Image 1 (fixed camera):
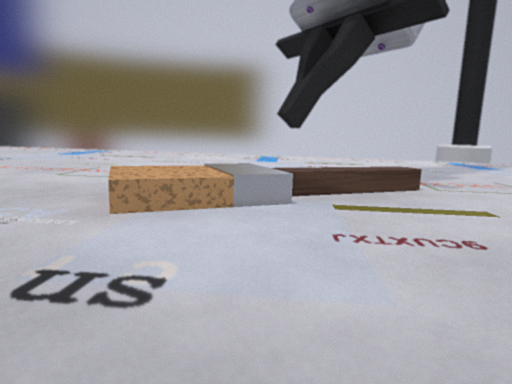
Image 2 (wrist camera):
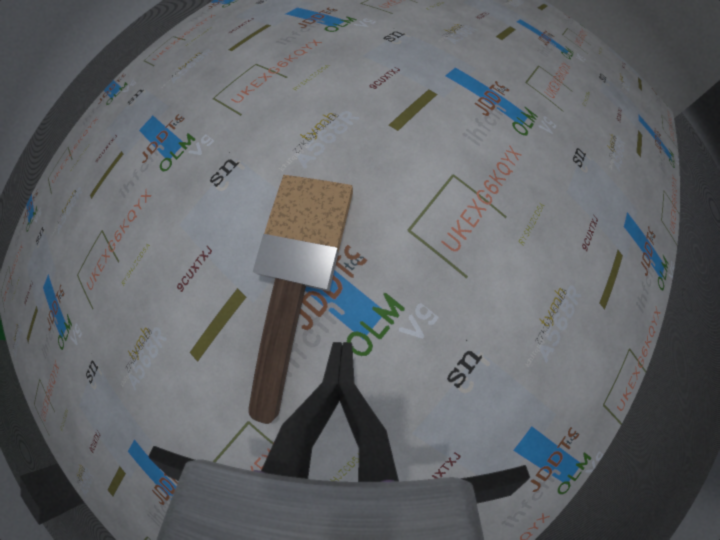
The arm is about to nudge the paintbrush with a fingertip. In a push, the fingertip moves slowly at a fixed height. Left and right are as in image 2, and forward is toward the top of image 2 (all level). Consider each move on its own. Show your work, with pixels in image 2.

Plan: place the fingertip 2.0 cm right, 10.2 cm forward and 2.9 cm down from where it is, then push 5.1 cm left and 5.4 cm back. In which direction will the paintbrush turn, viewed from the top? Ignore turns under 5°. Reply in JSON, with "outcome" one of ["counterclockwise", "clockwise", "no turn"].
Center of mass: [292, 274]
Path: [376, 190] to [297, 269]
Looking along the push, its line passes 0.1 cm left of the center of mass.
The fingertip meets that side 59° from head-on, so it slides along it, and the force ends up right of the center of mass.
That turns it counterclockwise.
Answer: {"outcome": "counterclockwise"}

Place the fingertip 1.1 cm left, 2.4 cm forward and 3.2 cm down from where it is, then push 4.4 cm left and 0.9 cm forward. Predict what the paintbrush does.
Center of mass: [292, 274]
Path: [328, 309] to [262, 293]
Looking along the push, its line passes 1.7 cm left of the center of mass.
Pushing on the left turns it clockwise.
Answer: It slides, and turns clockwise by about 25° (seen from above).

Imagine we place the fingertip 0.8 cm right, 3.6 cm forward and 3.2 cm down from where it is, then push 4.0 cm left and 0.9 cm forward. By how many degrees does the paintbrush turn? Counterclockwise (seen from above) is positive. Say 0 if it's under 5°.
Center of mass: [292, 274]
Path: [360, 290] to [297, 276]
Looking along the push, its line passes 0.1 cm left of the center of mass.
That leaves almost no lever to turn it.
Answer: 0
